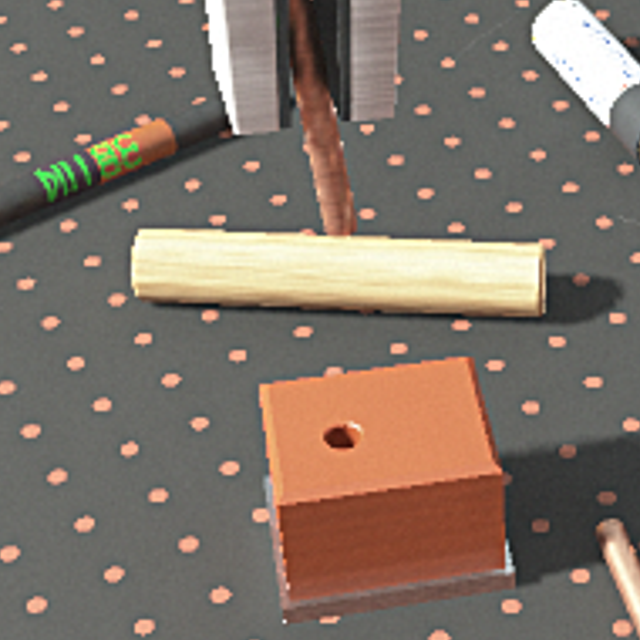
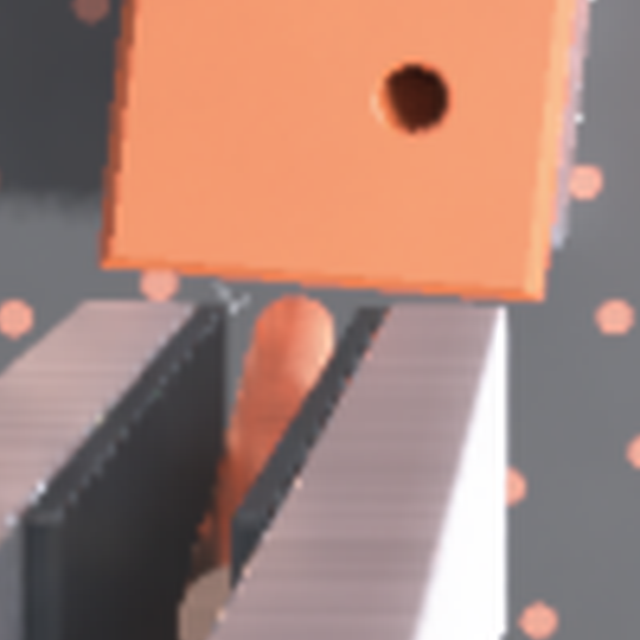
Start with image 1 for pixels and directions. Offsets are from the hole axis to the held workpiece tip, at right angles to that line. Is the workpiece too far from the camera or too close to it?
Too far from the camera, by 8.9 mm.

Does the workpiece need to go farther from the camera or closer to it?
Closer to the camera, by 8.9 mm.

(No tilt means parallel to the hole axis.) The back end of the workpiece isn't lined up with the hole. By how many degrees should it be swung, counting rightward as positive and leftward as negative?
+5°

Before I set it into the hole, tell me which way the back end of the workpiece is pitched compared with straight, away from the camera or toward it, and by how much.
Toward the camera by 2°

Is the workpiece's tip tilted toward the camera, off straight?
No.

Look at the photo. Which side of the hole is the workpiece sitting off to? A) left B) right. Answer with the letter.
B

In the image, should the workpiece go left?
Yes

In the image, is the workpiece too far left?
No
